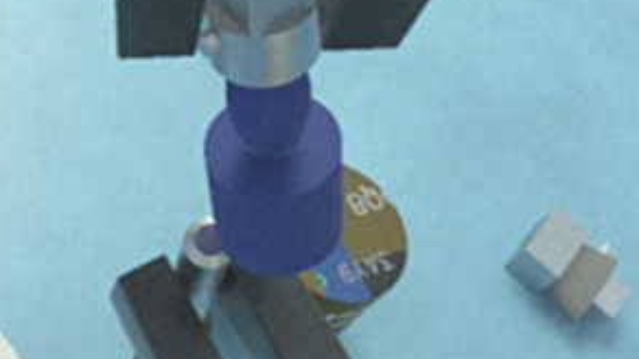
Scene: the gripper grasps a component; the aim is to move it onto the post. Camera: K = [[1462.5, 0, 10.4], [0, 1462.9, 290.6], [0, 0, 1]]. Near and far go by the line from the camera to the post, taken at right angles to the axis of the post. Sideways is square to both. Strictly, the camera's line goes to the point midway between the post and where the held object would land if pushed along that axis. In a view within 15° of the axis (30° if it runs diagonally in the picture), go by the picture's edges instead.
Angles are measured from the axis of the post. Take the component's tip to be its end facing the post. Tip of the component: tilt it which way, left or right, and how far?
17.0° to the left
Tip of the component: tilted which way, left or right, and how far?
17.0° to the right
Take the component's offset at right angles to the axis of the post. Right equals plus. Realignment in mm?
-8.6 mm
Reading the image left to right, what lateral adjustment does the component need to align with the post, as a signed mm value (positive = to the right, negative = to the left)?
-8.6 mm
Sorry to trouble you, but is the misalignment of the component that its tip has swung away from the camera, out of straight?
No
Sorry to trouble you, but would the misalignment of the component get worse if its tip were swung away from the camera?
No
